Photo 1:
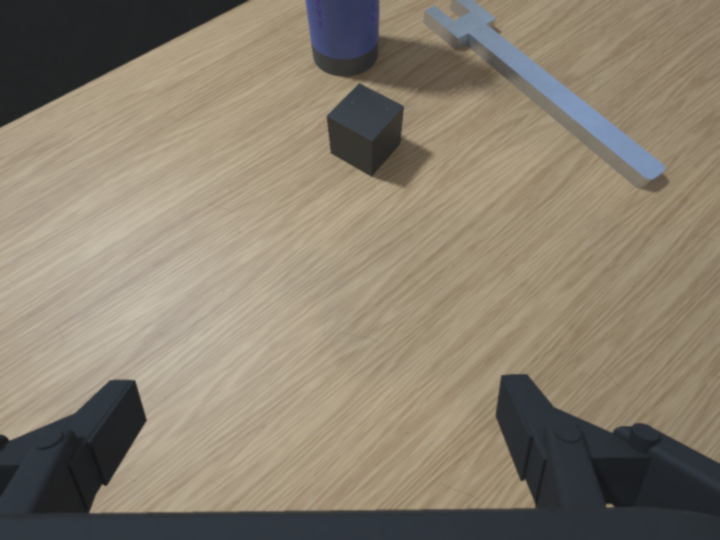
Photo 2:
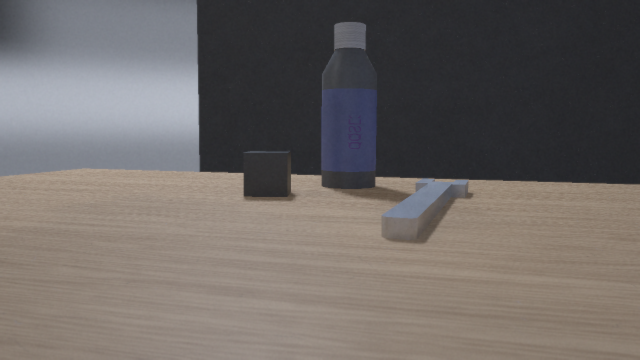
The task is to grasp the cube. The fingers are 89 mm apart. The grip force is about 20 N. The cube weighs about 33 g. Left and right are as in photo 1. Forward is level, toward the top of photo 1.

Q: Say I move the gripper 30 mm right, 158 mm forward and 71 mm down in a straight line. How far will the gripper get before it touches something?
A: All the way
